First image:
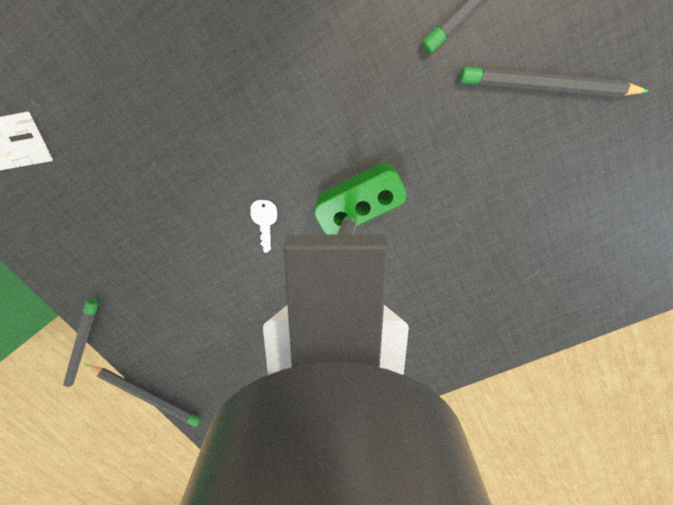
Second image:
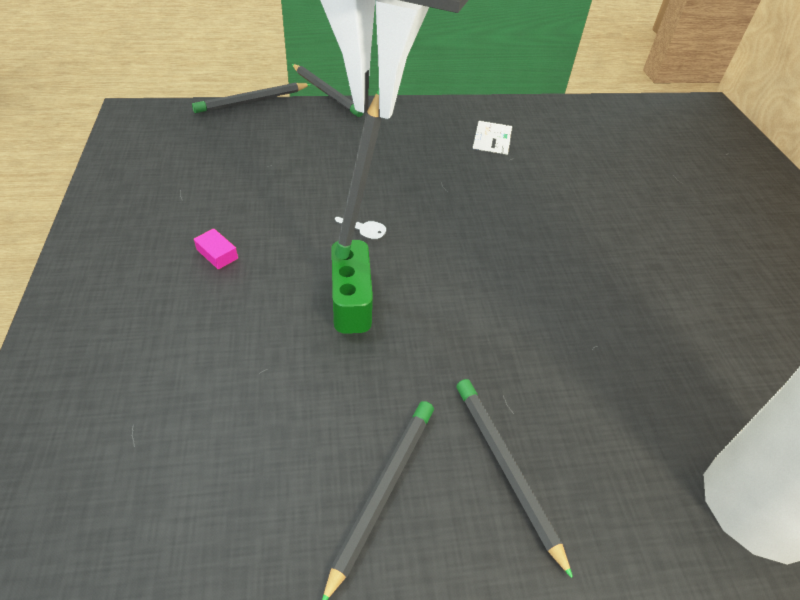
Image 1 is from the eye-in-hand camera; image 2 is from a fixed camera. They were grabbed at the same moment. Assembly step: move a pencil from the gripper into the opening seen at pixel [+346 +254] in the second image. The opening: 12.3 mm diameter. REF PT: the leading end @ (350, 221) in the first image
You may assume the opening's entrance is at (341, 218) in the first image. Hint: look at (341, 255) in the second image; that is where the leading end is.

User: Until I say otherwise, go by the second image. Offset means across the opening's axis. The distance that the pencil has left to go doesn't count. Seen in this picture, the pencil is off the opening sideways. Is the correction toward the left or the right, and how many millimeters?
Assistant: Toward the right, 3.4 mm
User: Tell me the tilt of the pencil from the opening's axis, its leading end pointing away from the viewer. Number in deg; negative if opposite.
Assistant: -1.0
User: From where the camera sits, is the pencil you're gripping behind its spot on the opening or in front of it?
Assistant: In front
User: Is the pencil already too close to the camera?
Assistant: Yes
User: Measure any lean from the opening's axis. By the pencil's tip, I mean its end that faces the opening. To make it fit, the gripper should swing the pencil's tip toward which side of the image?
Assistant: Right
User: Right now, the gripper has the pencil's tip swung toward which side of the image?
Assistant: Left
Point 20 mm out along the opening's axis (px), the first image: (341, 227)
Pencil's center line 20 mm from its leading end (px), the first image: (348, 226)
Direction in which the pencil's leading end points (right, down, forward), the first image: [0.11, -0.26, 0.96]
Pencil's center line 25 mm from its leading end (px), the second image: (347, 230)
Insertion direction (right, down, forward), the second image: [-0.06, 0.67, 0.74]
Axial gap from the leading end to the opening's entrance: 5.1 mm
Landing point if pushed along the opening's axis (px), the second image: (341, 260)
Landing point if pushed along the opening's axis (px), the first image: (350, 219)
